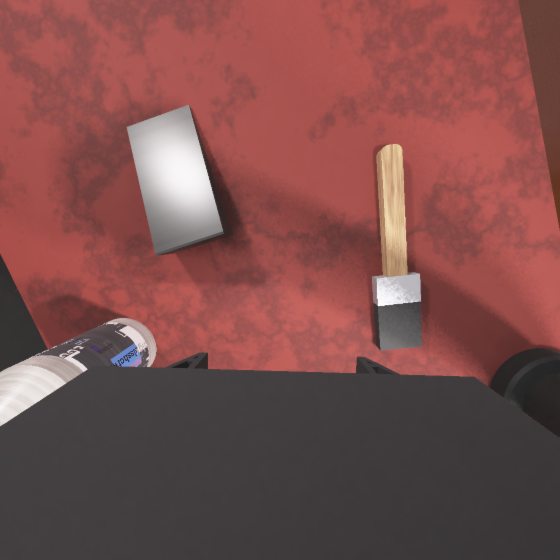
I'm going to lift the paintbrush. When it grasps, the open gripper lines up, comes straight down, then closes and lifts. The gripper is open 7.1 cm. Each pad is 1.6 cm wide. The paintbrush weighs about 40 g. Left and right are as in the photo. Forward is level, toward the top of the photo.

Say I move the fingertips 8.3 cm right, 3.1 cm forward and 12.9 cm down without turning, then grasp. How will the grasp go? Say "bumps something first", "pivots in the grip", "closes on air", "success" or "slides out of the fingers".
bumps something first
